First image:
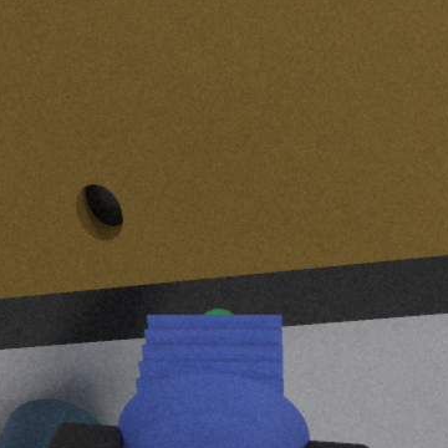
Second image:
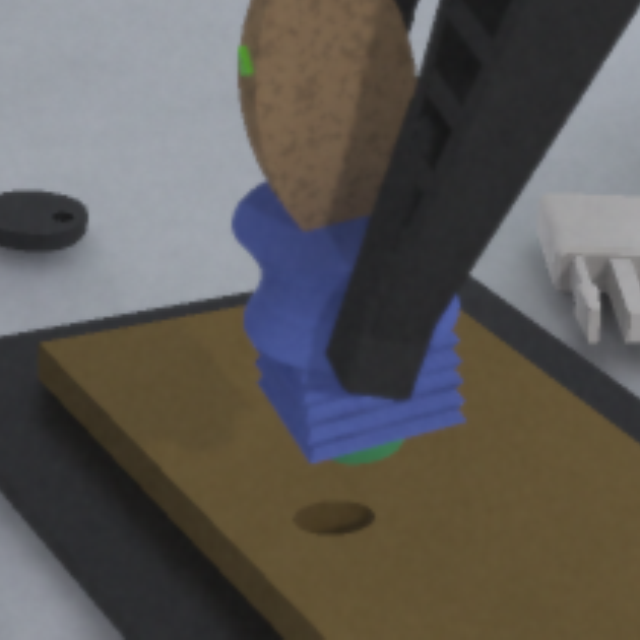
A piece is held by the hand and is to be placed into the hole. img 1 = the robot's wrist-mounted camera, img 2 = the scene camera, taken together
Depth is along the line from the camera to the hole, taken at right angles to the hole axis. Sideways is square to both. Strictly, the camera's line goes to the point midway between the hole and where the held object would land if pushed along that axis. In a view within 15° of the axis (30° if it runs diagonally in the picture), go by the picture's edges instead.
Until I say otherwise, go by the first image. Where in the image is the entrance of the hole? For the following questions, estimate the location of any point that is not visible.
(99, 213)
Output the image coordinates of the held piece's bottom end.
(220, 332)
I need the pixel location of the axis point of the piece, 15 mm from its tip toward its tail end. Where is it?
(214, 412)
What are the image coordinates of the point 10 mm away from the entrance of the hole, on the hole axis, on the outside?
(83, 239)
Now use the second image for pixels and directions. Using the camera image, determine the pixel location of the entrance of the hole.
(333, 517)
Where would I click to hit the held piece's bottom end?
(364, 446)
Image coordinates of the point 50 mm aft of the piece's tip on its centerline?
(327, 85)
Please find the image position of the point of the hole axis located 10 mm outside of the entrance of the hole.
(337, 450)
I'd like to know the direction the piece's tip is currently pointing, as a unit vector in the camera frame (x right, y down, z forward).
[0.15, 0.91, 0.39]
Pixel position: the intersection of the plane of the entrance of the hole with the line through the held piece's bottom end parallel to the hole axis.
(354, 624)
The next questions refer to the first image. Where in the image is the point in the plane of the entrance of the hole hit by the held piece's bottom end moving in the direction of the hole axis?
(238, 251)
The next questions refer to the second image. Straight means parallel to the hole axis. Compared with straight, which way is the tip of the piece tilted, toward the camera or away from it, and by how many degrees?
Away from the camera, 8°
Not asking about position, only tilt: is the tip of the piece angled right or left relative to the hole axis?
Right
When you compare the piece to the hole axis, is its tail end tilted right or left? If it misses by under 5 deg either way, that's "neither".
Left
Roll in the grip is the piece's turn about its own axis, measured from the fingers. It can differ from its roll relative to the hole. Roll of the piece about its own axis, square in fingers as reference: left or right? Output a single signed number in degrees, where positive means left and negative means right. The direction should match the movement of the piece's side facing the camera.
-6
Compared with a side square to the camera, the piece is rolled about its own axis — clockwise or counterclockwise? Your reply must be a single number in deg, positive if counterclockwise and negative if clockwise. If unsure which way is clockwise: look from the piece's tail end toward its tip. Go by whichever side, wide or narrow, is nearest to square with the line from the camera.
18
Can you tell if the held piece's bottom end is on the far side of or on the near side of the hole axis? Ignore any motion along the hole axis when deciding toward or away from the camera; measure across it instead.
Near side
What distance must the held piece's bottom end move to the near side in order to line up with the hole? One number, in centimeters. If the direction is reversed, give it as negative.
-2.56
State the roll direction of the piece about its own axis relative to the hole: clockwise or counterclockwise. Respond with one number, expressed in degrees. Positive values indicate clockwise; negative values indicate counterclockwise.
9
